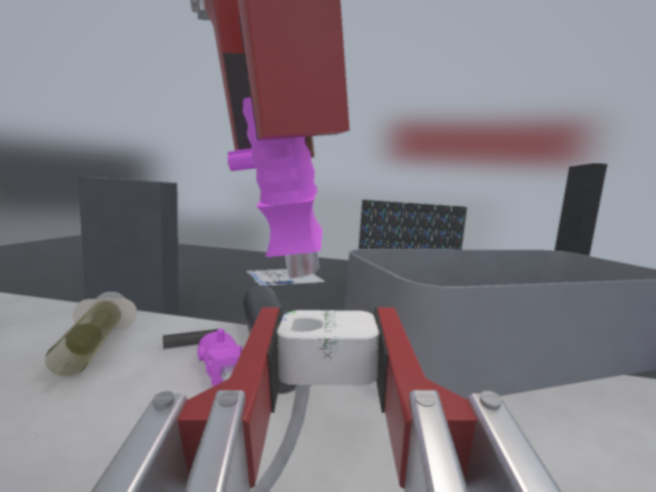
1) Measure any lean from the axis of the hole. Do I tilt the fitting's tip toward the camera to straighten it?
Yes.

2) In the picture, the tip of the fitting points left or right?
right

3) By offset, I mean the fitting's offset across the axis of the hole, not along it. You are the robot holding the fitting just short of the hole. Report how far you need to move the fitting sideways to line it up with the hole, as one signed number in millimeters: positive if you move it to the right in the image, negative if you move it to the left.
+0.7 mm

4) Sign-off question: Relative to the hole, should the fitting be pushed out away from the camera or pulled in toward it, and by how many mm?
Out away from the camera, 2.1 mm

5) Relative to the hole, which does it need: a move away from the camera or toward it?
away
